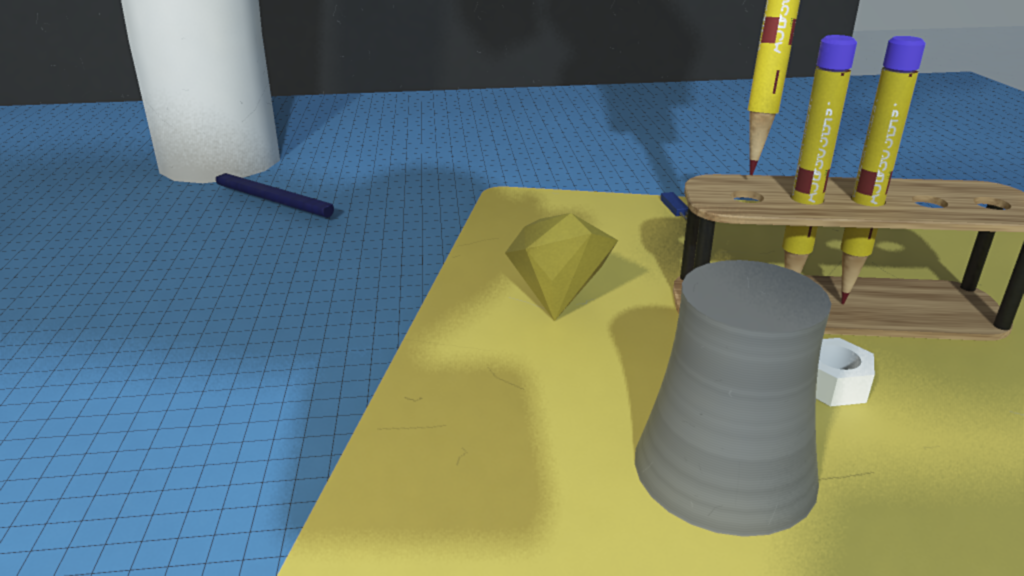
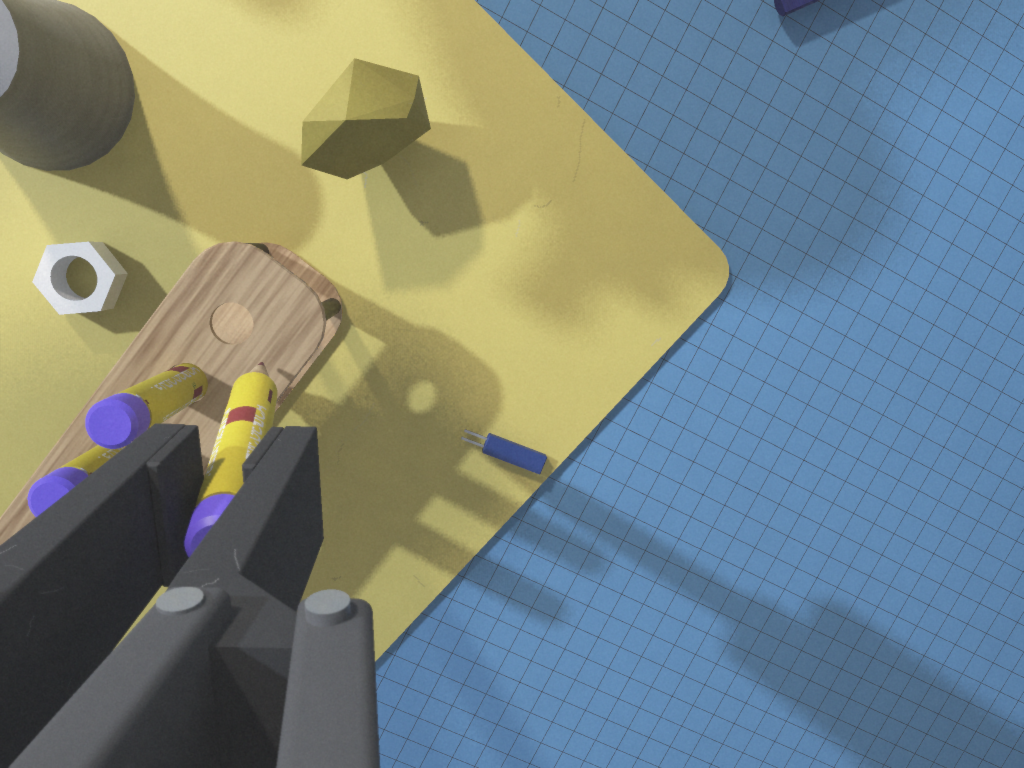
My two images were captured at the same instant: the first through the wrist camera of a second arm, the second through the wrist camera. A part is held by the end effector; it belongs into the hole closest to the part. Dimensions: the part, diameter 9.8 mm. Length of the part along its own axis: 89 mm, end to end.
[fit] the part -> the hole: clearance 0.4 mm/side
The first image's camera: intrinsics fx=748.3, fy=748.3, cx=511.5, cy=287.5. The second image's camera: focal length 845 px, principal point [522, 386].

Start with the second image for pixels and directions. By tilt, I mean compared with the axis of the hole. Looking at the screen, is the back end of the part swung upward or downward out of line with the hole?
downward
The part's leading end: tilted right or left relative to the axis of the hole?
left
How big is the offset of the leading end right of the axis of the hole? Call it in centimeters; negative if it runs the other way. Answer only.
0.7
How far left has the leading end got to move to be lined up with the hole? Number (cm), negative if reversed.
0.7
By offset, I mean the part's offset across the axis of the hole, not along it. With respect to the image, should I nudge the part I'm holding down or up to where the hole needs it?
up
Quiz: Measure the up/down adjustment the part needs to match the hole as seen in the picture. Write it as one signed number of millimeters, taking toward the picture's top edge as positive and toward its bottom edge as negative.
+10 mm
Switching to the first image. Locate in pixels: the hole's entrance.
[747, 196]
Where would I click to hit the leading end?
[751, 175]
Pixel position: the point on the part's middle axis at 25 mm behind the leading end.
[765, 99]
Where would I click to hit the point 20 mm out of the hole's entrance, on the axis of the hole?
[756, 137]
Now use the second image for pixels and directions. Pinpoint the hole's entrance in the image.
[231, 323]
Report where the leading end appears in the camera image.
[261, 363]
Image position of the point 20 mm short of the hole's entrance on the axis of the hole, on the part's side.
[210, 331]
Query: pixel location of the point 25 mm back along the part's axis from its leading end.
[253, 398]
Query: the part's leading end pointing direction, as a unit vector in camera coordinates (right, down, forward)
[-0.21, -0.34, 0.92]
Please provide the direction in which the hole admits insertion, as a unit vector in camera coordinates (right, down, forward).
[-0.10, -0.16, 0.98]
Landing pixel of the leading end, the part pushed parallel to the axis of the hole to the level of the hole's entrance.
[264, 362]
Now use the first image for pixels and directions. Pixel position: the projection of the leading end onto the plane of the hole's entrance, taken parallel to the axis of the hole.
[749, 183]
